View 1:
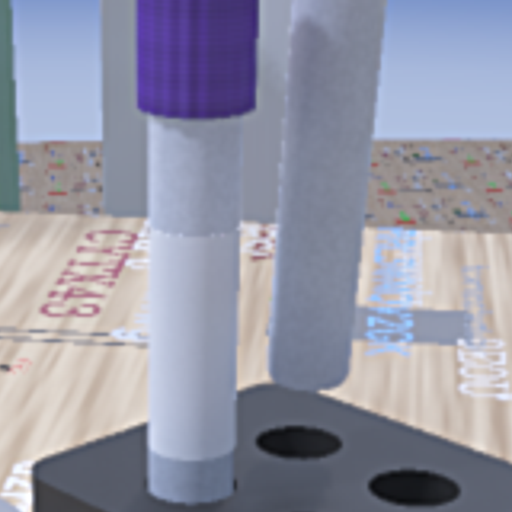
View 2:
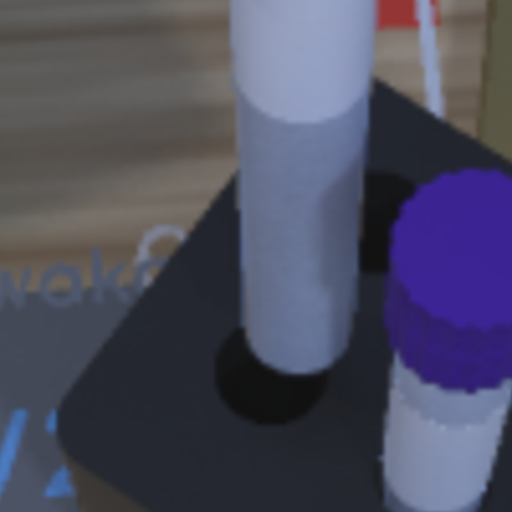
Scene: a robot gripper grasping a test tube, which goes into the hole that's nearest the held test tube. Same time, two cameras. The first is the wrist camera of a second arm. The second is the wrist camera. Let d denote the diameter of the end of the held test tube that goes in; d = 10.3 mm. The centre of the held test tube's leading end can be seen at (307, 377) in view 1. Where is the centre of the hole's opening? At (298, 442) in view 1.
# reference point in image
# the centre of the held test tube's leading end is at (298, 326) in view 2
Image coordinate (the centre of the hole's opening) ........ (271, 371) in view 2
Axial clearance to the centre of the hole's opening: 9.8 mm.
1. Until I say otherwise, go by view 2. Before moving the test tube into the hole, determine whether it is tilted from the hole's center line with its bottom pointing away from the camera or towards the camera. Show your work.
If it were straight, the test tube would be seen about 20° from end-on
It's seen about 22° from end-on
Its rear end leans 22 - 20 = 2° away from the camera, so its bottom points towards the camera
Answer: Towards

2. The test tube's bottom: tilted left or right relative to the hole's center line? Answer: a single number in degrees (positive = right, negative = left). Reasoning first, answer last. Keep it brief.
Bottom at (298, 326)
50 mm back along its center line: (302, 73)
If it were straight, that would be at (299, 91)
The difference has a component of 3.1 px right
At about 13.42 px/mm, that's 3.1 / 13.42 = 0.2 mm
Its rear end leans asin(0.2 / 50) = 0° that way
Answer: 0
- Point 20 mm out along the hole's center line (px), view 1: (306, 288)
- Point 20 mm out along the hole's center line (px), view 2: (268, 297)
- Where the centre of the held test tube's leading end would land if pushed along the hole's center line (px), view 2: (298, 361)
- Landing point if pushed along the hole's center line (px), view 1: (303, 451)

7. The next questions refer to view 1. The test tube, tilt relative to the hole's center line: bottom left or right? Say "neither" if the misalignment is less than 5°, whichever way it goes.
neither

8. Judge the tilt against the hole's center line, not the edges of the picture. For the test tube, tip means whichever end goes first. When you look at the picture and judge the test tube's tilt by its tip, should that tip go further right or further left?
The tip should go further right.

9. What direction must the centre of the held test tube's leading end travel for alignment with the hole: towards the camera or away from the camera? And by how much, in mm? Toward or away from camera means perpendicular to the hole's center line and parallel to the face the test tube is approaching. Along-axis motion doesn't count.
Away, 2.8 mm

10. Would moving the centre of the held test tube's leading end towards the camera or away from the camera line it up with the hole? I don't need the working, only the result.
Away
